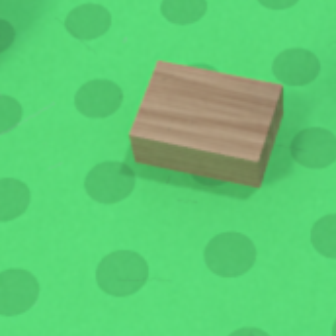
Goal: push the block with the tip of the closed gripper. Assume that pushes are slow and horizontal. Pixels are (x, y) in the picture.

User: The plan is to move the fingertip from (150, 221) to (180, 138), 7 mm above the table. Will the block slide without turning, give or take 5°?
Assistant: No.
